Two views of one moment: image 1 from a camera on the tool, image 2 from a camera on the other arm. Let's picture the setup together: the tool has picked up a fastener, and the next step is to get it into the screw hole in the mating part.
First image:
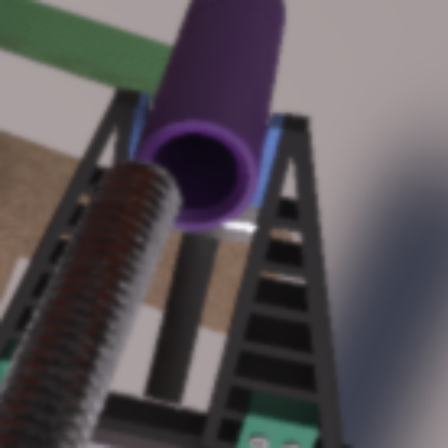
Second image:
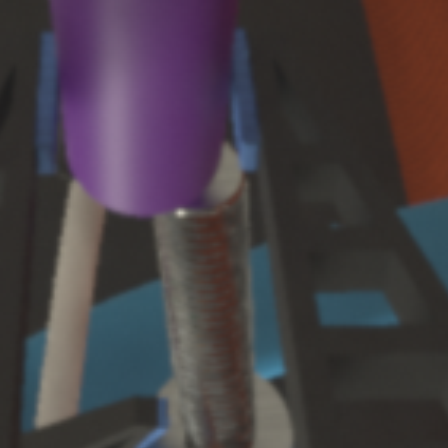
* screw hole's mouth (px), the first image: x=192, y=177
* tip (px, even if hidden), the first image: x=139, y=192
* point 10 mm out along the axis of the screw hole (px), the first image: x=185, y=202
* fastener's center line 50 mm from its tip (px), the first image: x=56, y=384
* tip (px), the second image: x=197, y=171
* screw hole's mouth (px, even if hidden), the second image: x=144, y=143
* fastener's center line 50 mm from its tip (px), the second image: x=211, y=336
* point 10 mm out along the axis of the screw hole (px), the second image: x=144, y=174
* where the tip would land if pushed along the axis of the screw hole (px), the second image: x=199, y=139
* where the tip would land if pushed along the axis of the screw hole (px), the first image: x=148, y=167

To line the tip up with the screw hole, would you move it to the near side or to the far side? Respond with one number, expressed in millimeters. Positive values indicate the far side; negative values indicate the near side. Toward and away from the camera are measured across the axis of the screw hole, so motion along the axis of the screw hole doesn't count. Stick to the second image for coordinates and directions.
-1

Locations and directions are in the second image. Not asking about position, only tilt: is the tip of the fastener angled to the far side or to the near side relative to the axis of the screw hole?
far side

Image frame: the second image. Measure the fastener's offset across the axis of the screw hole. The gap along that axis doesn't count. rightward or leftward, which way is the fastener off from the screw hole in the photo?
rightward

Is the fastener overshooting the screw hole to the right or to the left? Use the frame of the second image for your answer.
right

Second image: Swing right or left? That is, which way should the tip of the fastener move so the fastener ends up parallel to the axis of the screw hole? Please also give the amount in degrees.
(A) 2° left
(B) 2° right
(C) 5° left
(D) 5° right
D

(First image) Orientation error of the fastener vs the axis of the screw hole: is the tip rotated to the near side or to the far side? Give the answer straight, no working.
near side

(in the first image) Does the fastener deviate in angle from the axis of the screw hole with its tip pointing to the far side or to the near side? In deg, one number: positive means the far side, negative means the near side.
-10
